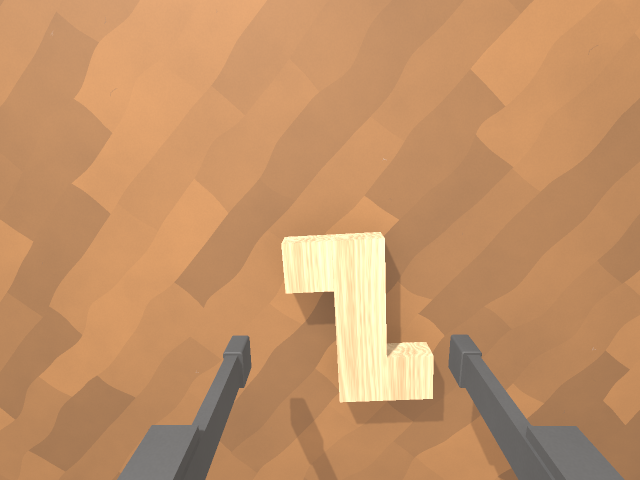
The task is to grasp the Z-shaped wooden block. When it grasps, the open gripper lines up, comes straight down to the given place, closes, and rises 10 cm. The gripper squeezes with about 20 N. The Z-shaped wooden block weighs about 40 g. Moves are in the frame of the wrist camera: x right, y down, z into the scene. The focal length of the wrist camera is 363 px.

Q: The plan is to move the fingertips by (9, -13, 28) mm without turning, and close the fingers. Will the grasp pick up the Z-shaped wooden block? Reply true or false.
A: true
